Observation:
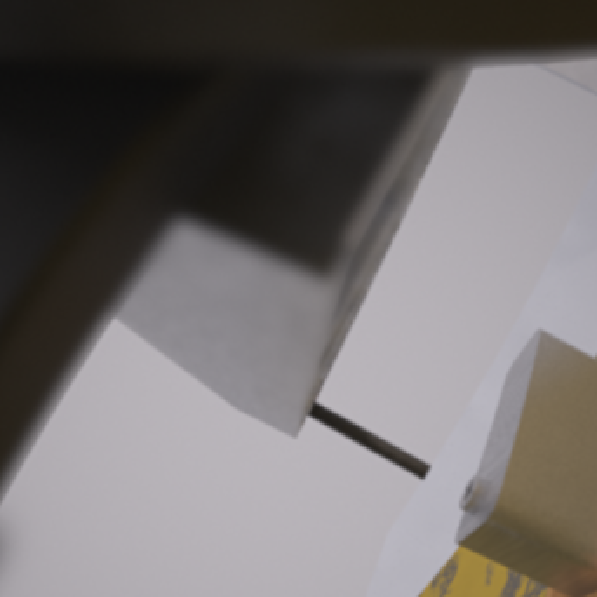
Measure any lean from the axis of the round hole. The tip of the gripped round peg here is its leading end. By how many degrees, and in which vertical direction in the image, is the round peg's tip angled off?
3.1° down
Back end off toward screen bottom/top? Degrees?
Toward screen top, 3.1°
